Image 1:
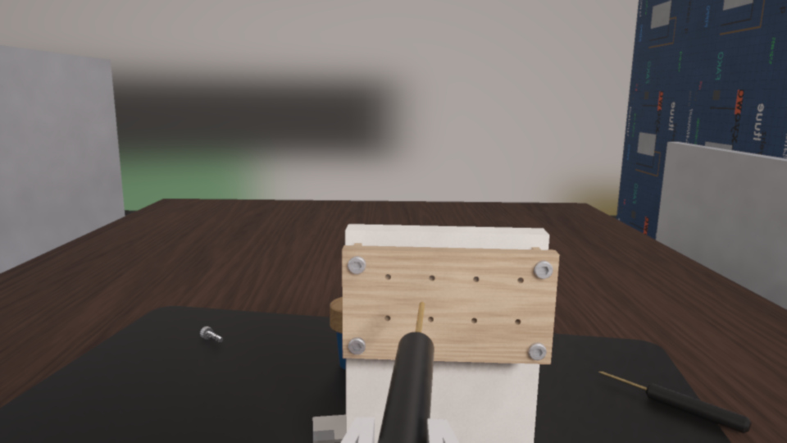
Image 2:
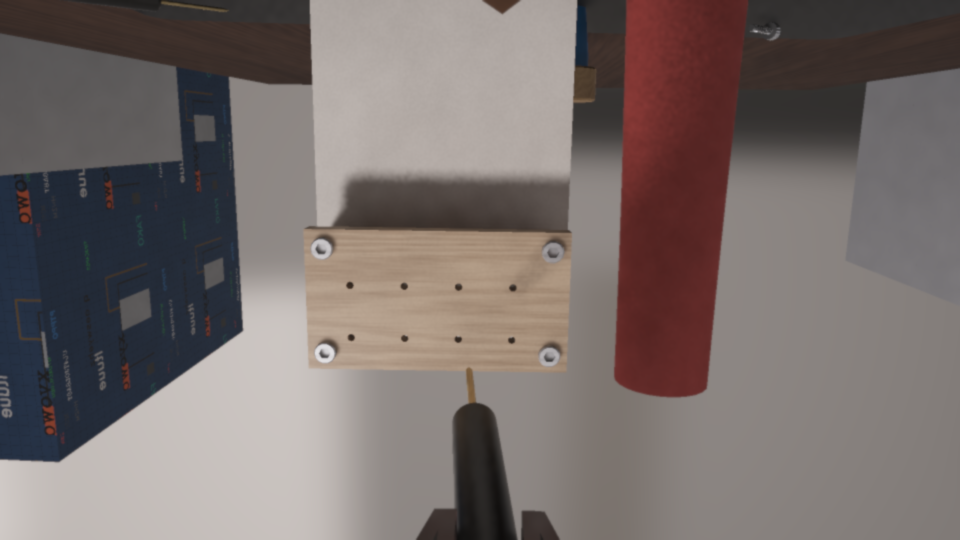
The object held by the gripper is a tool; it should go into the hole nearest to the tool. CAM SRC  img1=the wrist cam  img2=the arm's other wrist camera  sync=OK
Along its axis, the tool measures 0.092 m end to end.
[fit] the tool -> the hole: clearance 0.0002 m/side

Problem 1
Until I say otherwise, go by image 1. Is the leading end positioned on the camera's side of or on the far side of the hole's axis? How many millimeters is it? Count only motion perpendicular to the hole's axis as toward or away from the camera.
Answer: 0 mm
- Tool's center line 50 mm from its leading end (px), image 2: [477, 455]
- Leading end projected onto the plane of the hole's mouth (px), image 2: [470, 339]
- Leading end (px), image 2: [468, 367]
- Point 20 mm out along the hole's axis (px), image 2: [455, 361]
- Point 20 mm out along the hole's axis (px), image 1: [433, 297]
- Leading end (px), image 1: [422, 301]

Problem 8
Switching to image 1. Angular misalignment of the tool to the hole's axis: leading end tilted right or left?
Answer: Right
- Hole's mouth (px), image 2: [458, 339]
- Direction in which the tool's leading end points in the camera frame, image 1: [0.10, -0.21, 0.97]
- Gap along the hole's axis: 25 mm
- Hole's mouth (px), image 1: [432, 278]

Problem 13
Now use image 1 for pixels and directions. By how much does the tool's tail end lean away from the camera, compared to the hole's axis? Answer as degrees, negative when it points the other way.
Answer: 0

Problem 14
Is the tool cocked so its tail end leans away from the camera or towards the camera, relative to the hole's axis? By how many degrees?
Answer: 0 deg

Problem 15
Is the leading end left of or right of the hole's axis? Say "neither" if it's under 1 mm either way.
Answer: Left

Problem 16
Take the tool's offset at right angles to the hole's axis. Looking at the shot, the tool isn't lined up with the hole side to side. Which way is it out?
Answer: Left
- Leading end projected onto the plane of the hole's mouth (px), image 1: [421, 277]
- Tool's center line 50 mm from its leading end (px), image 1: [412, 375]
